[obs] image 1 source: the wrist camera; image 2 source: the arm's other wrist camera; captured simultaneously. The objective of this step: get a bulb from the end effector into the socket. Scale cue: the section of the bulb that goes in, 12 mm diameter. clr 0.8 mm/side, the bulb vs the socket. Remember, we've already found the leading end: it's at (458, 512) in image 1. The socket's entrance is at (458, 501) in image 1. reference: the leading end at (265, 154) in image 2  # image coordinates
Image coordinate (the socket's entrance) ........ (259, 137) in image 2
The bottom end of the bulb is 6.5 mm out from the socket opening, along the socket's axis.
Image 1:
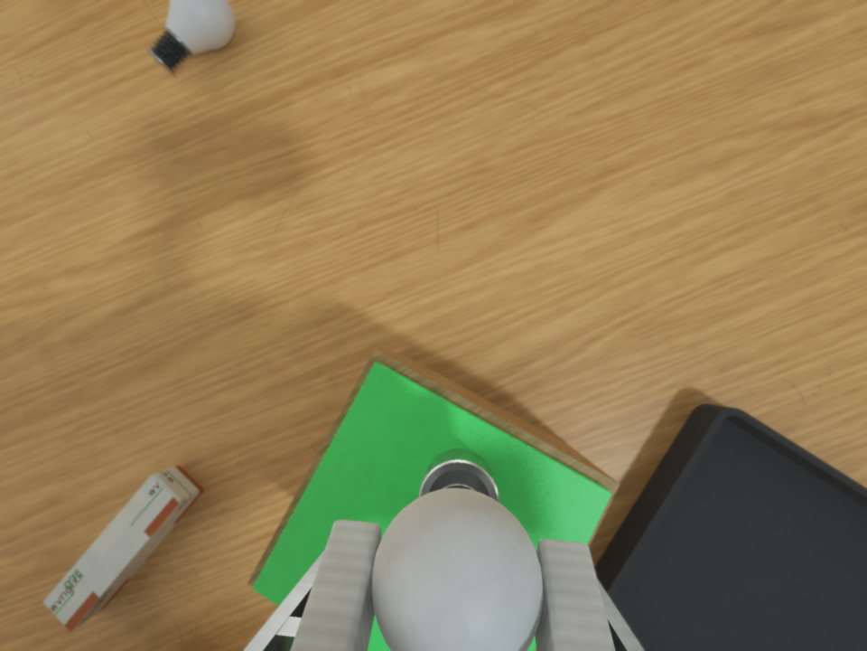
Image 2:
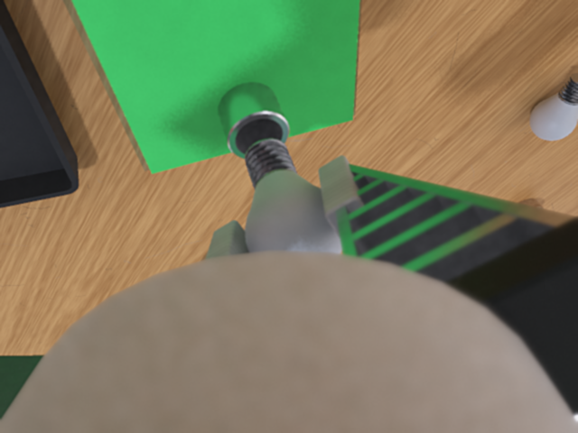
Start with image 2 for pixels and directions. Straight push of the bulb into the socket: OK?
Yes. It's lined up and straight, so slide it straight in.
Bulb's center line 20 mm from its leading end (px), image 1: (456, 558)
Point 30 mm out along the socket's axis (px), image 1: (457, 568)
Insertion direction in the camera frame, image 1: [0.07, 0.10, 0.99]
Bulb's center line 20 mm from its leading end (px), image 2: (287, 211)
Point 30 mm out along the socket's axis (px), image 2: (291, 223)
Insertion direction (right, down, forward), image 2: [-0.29, -0.77, 0.57]
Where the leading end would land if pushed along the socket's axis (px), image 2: (259, 137)
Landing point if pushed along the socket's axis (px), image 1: (458, 502)
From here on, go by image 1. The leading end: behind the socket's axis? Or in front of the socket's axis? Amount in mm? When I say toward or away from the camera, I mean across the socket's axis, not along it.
0.1 mm behind
